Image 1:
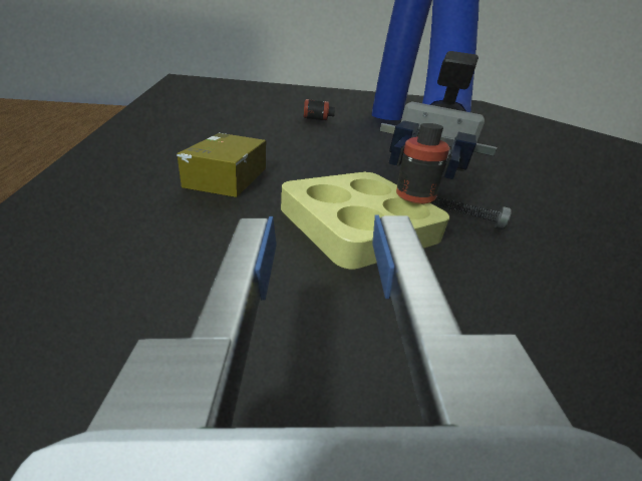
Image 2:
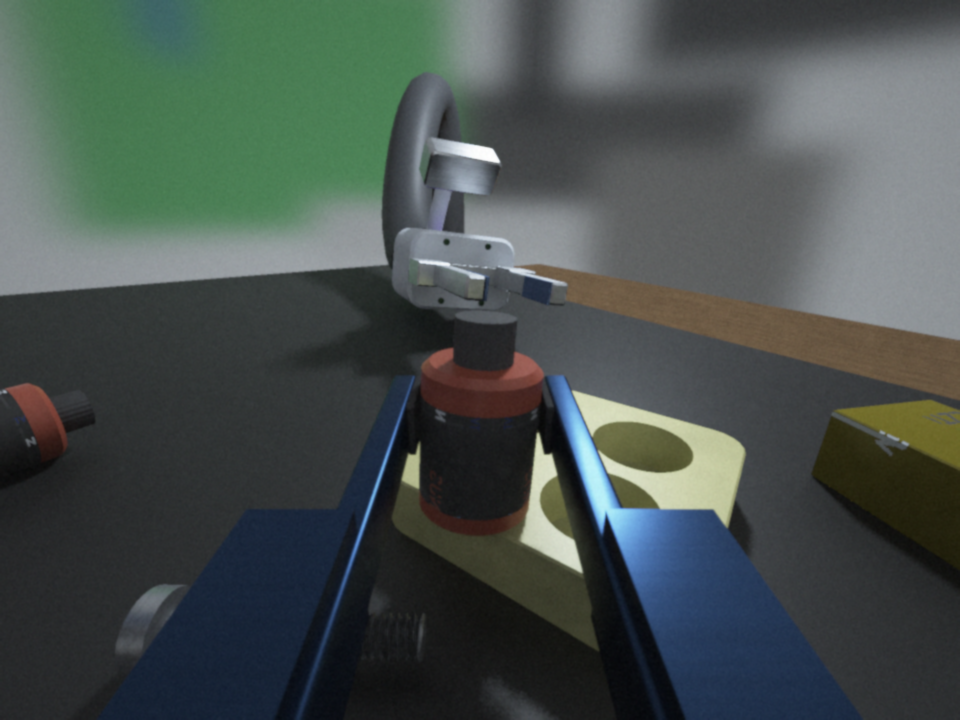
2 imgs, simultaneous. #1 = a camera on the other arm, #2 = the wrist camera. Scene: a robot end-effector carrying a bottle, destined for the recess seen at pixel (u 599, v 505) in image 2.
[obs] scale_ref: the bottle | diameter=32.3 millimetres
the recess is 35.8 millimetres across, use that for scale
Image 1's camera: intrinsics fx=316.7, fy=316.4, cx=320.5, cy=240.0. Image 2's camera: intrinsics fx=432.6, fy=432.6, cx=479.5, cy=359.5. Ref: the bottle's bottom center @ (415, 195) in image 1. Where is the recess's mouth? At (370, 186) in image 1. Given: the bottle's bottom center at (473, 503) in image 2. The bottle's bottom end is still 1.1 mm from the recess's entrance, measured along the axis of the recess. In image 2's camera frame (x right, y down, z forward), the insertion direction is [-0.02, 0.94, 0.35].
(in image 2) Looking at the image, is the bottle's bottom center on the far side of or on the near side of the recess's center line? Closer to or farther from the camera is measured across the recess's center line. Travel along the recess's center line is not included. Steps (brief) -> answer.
Image 2: bottom at (473, 503), recess at (599, 505)
Image 1: bottom at (415, 195), recess at (370, 186)
Let g be the gap along the axis, d the offset away from image 2's camera, and s the offset to the right in image 2
s ≈ -36.8 mm
In image 2 it looks -7.7 mm out along the axis: 0.79 g + 0.6 d + 0.1 s = -7.7
In image 1 it looks -0.9 mm out along the axis: 0.93 g - 0.33 d + 0.13 s = -0.9
Solving: g = 1.2 mm, d = -8.3 mm
Final answer: near side
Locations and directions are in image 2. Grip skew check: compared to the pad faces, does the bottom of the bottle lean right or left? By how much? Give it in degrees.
left, 3°
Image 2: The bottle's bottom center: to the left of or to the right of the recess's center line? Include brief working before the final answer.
Bottom at (473, 503), recess at (599, 505)
Gap along the axis ≈ 1.1 mm
Pushed straight in, it lands at (473, 506)
Its miss has a component of 125.4 px left
Scale that way ≈ 3.4 px/mm
Offset = 125.4 / 3.4 = 36.9 mm
Final answer: left
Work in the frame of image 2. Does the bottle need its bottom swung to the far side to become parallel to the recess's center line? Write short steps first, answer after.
Bottom at (473, 503)
50 mm back along its center line: (484, 339)
If it were straight, that would be at (476, 342)
The difference has a component of 4.4 px to the far side
At about 1.36 px/mm, that's 4.4 / 1.36 = 3.2 mm
Its top leans asin(3.2 / 50) = 4° that way, so its bottom points to the near side
Final answer: yes
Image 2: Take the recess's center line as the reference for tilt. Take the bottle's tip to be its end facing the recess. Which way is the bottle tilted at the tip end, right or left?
Left
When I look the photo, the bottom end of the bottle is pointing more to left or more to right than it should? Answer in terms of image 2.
left
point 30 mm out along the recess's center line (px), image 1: (377, 152)
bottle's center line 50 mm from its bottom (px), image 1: (429, 134)
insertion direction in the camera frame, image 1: [-0.11, 0.84, 0.53]
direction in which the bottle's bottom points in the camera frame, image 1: [-0.05, 0.83, 0.56]
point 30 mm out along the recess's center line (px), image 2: (612, 416)
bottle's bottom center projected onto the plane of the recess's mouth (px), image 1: (415, 197)
